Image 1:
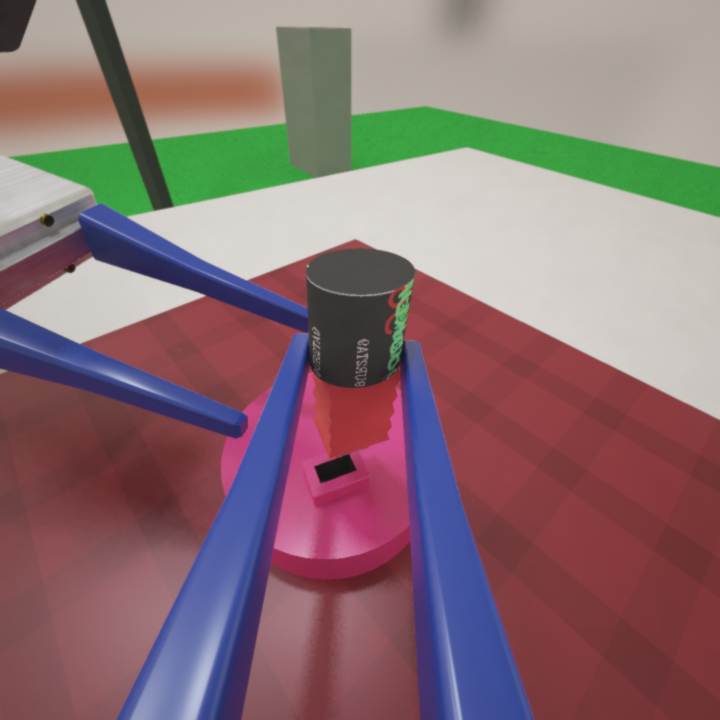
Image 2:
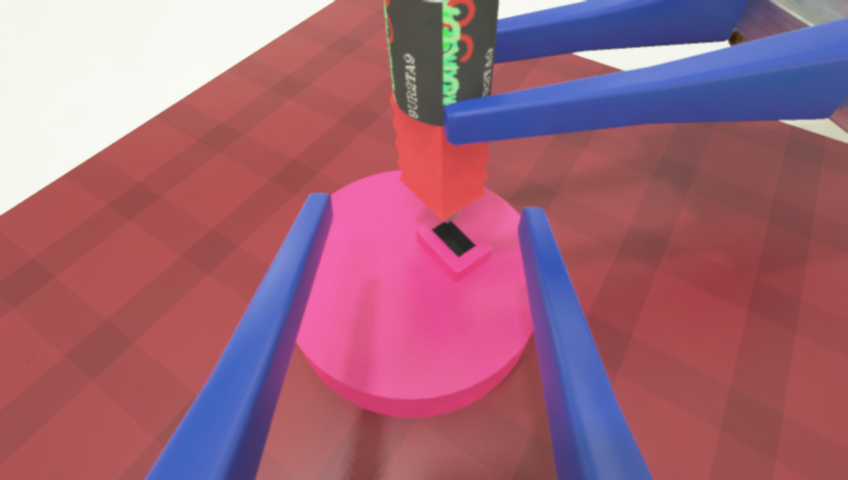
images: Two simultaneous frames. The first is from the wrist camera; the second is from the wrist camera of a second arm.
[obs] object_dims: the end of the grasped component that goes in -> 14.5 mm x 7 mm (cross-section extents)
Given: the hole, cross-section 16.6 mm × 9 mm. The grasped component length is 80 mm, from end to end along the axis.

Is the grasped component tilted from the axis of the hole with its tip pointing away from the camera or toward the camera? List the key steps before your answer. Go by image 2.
If it were straight, the grasped component would be seen about 39° from end-on
It's seen about 41° from end-on
Its back end leans 41 - 39 = 2° away from the camera, so its tip points toward the camera
Final answer: toward
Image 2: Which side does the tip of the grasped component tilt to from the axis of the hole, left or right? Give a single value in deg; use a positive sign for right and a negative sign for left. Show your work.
Tip at (442, 207)
50 mm back along its center line: (440, 89)
If it were straight, that would be at (447, 93)
The difference has a component of 6.7 px left
At about 3.59 px/mm, that's 6.7 / 3.59 = 1.9 mm
Its back end leans asin(1.9 / 50) = 2° that way, so its tip points right
Final answer: 2
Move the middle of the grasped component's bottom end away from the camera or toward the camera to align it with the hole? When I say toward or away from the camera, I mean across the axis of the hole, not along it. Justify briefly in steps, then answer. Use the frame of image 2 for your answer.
Image 2: tip at (442, 207), hole at (453, 237)
Image 1: tip at (349, 446), hole at (335, 468)
Let g be the gap along the axis, d the offset away from image 2's camera, and s the offset to the right in image 2
s ≈ -5.1 mm
In image 2 it looks 10.7 mm out along the axis: 0.58 g + 0.81 d + 0.02 s = 10.7
In image 1 it looks 8.3 mm out along the axis: 0.51 g - 0.37 d - 0.78 s = 8.3
Solving: g = 11.9 mm, d = 4.8 mm
Final answer: toward
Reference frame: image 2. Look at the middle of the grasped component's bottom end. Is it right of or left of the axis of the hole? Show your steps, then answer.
Tip at (442, 207), hole at (453, 237)
Gap along the axis ≈ 12.0 mm
Pushed straight in, it lands at (441, 226)
Its miss has a component of 13.1 px left
Scale that way ≈ 2.57 px/mm
Offset = 13.1 / 2.57 = 5.1 mm
Final answer: left
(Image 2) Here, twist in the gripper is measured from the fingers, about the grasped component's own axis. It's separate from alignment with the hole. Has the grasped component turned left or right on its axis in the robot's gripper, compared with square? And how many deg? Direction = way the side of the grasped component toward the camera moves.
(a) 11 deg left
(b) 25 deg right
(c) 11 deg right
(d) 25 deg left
b
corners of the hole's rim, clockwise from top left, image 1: (313, 466), (349, 453), (357, 470), (320, 484)
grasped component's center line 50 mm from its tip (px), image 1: (355, 355)
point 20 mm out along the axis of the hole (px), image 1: (333, 441)
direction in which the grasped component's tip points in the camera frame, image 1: [-0.05, 0.74, 0.67]
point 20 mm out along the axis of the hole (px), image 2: (456, 204)
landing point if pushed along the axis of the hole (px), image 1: (349, 461)
